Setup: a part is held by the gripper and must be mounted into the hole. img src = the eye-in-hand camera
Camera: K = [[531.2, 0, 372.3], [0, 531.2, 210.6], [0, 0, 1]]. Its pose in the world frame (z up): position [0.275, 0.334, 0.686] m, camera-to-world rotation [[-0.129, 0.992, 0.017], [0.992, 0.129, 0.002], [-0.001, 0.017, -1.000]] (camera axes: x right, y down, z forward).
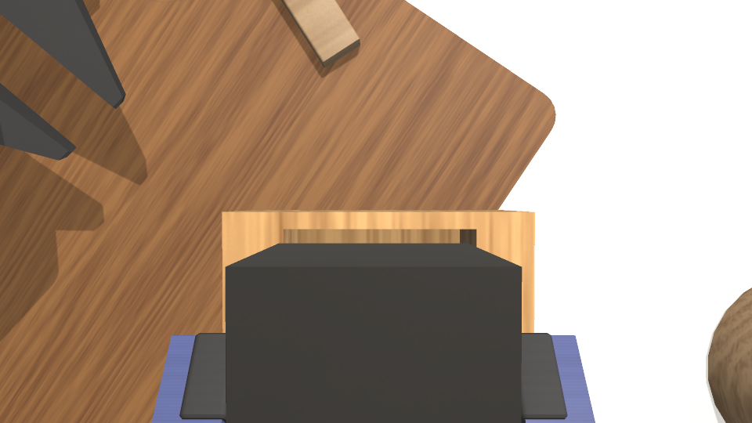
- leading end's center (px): [373, 336]
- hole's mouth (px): [379, 325]
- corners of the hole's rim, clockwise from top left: [283, 229], [476, 229], [476, 421], [283, 421]
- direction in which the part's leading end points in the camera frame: [0.00, -0.02, 1.00]

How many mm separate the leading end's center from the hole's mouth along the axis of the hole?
Unclear from nearly end-on: probably 4 to 21 mm. A side view would help.
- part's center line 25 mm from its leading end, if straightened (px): [373, 364]
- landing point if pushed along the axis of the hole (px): [373, 326]

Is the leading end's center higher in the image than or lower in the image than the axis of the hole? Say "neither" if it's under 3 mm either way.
neither

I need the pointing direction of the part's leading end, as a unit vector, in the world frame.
[0.00, 0.00, -1.00]

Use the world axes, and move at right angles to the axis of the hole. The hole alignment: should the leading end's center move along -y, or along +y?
+y

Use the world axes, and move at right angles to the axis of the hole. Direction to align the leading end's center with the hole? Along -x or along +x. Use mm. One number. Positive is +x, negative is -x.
-0.5

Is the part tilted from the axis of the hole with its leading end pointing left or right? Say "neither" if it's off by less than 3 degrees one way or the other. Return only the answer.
neither

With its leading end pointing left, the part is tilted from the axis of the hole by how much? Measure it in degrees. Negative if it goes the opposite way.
0

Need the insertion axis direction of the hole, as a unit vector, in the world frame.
[0.00, 0.00, -1.00]

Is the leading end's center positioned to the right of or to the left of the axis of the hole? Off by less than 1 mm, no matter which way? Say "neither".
left

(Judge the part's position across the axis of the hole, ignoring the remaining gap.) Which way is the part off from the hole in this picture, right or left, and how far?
Left, 2.0 mm

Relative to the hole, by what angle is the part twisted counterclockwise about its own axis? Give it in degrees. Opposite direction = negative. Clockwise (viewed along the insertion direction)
0
